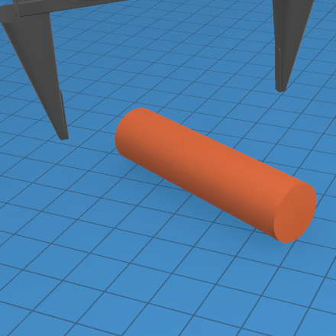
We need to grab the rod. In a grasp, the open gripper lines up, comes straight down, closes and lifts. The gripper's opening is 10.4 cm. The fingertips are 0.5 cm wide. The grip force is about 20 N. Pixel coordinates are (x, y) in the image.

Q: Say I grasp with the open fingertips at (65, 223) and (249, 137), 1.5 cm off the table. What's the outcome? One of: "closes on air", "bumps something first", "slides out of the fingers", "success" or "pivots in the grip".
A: success
